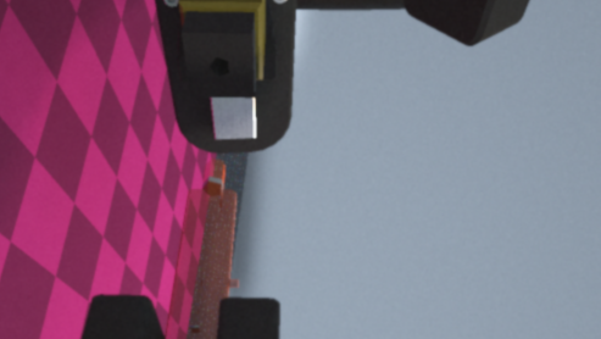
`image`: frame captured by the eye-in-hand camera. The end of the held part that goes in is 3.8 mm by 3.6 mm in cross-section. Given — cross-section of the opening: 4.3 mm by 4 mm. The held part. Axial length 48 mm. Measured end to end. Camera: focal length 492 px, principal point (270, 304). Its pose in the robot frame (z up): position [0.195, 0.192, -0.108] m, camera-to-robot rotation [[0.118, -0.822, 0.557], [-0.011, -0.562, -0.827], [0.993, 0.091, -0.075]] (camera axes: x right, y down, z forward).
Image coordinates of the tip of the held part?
(216, 165)
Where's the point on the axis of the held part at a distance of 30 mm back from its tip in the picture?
(199, 301)
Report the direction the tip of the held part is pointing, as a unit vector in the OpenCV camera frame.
[0.02, -0.83, 0.55]
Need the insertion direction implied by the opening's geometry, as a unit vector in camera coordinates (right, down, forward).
[0.02, -0.83, 0.56]
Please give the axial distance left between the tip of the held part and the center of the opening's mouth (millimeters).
26.1 mm
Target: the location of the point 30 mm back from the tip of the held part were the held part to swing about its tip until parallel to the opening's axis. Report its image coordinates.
(199, 300)
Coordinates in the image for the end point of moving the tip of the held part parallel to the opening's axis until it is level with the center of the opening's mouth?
(226, 83)
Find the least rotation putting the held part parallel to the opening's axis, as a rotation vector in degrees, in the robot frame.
[0, 0, -1]
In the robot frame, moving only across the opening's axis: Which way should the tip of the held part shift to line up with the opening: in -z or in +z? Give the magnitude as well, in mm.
-z, 1.0 mm
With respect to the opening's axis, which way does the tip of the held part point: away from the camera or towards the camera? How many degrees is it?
towards, 1°
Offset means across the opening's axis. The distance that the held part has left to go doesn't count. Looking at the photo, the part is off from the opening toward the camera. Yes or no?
No
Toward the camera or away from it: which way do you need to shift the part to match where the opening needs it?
Toward
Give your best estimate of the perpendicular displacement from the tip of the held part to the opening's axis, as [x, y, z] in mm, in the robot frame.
[-0.1, 3.7, -1.0]
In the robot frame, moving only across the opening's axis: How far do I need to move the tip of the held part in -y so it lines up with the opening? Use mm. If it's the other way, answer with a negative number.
-3.7
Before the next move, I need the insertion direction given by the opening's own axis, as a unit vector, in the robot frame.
[1.00, 0.00, -0.10]
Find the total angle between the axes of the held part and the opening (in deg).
1°
